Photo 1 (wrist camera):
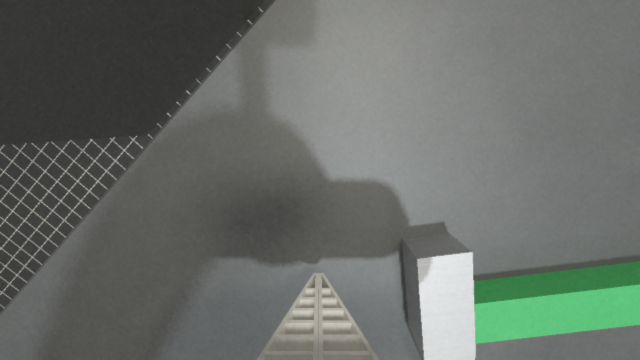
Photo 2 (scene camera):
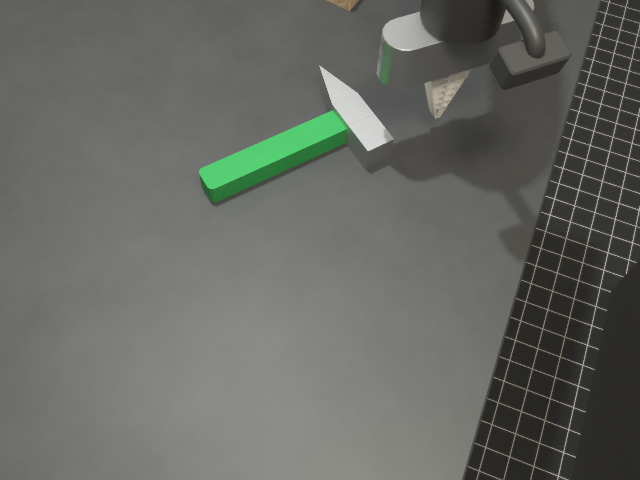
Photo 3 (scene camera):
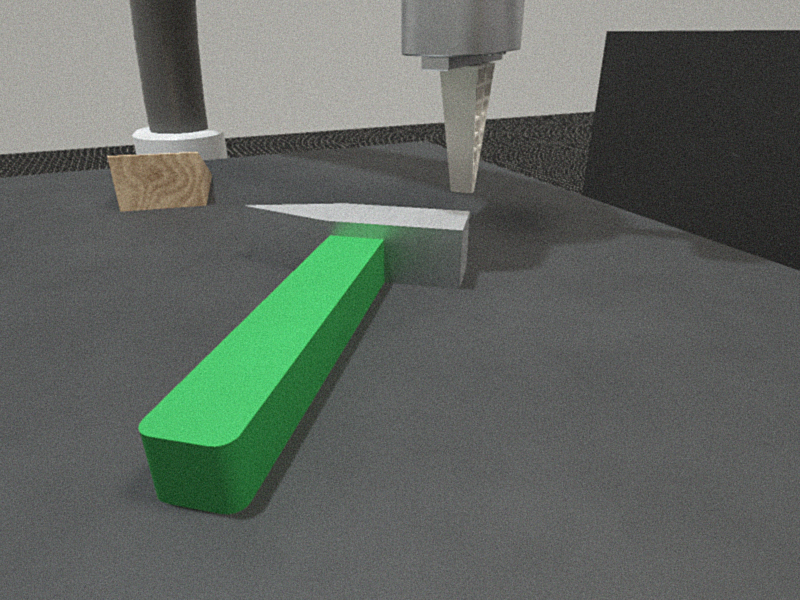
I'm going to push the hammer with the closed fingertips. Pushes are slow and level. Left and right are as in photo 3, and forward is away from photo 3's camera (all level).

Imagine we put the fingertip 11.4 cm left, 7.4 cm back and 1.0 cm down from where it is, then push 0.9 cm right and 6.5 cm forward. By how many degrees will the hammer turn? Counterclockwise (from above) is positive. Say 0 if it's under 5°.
-30
